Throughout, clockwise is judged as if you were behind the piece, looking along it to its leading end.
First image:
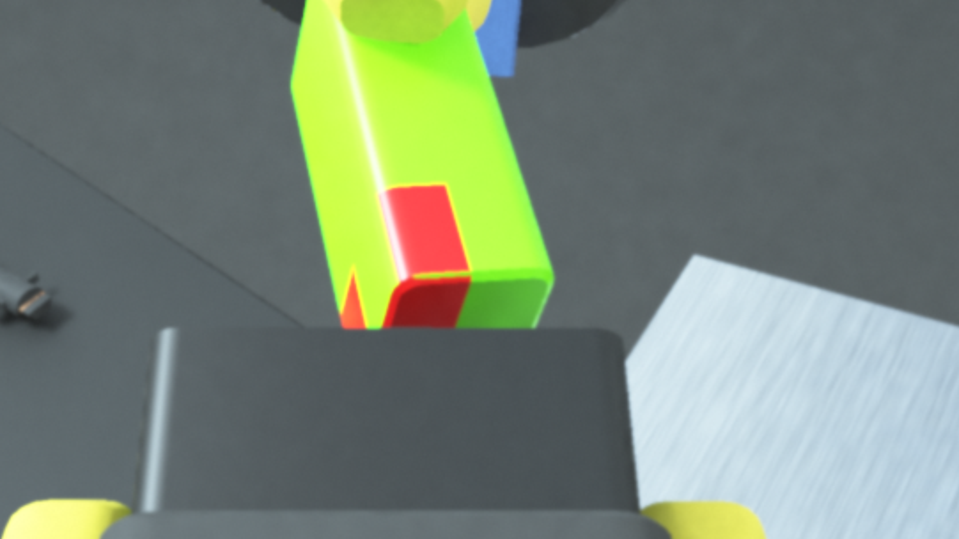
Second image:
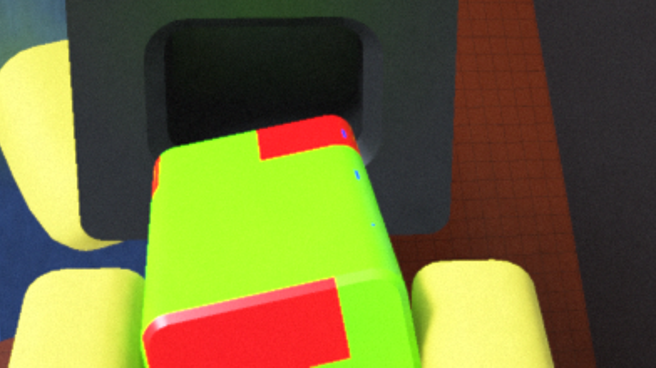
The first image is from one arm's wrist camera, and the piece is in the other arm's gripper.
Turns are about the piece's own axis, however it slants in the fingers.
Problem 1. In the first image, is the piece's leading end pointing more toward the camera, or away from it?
Toward

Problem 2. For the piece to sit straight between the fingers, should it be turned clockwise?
Yes

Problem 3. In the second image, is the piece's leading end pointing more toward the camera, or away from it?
Away

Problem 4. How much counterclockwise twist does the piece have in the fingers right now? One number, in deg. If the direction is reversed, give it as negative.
11
